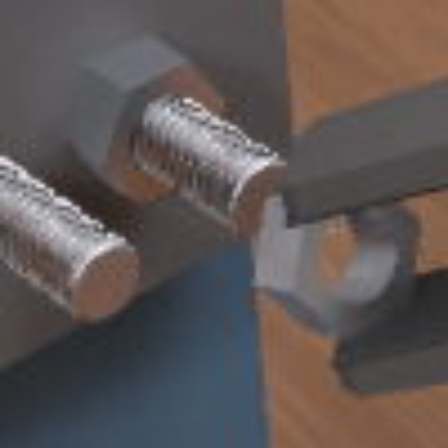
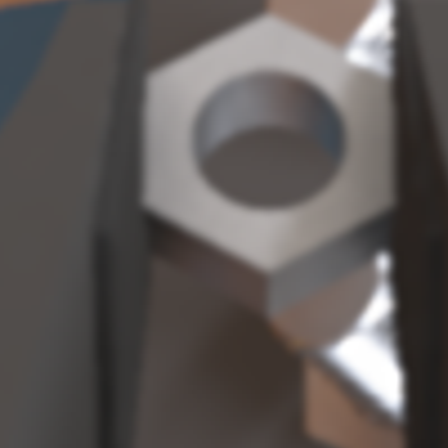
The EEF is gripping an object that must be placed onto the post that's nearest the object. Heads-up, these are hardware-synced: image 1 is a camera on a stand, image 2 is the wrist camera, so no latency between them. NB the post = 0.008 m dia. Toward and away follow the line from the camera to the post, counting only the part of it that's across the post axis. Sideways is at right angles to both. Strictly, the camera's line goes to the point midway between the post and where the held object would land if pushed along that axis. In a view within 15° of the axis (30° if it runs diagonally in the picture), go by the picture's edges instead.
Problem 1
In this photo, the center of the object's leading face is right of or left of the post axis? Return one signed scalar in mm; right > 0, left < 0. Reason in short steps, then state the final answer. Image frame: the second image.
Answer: Leading end at (268, 193), post at (322, 283)
Gap along the axis ≈ 9.6 mm
Pushed straight on, it lands at (327, 254)
Its miss has a component of 5.4 px right
Scale that way ≈ 16.53 px/mm
Offset = 5.4 / 16.53 = 0.3 mm
So: 0.3
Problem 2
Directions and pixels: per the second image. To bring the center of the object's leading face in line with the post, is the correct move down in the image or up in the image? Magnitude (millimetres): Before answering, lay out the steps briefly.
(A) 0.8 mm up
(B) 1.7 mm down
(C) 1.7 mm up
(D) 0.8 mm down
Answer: Leading end at (268, 193), post at (322, 283)
Gap along the axis ≈ 9.6 mm
Pushed straight on, it lands at (327, 254)
Its miss has a component of 27.5 px up in the image
Scale that way ≈ 16.21 px/mm
Offset = 27.5 / 16.21 = 1.7 mm
So: B
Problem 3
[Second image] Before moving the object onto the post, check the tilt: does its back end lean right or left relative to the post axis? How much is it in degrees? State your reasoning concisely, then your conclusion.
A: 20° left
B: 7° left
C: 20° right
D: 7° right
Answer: Leading end at (268, 193)
10 mm back along its center line: (268, 112)
If it were straight, that would be at (199, 121)
The difference has a component of 65.2 px right
At about 18.46 px/mm, that's 65.2 / 18.46 = 3.5 mm
Its back end leans asin(3.5 / 10) = 20° that way, so its leading end points left
So: C
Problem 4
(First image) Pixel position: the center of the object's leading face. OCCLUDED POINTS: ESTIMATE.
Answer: (316, 248)
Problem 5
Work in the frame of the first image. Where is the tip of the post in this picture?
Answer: (264, 199)
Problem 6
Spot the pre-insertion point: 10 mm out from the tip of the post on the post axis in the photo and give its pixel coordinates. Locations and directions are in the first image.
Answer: (333, 244)
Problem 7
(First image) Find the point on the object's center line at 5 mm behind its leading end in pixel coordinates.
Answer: (347, 254)
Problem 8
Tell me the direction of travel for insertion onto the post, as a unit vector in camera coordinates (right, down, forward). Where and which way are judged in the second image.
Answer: [0.35, 0.40, 0.84]
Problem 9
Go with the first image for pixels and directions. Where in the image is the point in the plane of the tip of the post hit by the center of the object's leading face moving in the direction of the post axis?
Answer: (249, 203)
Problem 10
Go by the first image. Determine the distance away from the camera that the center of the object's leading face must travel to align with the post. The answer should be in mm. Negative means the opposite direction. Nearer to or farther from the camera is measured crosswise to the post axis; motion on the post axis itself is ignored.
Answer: 1.3
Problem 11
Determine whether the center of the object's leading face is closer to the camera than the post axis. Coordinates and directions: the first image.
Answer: Yes
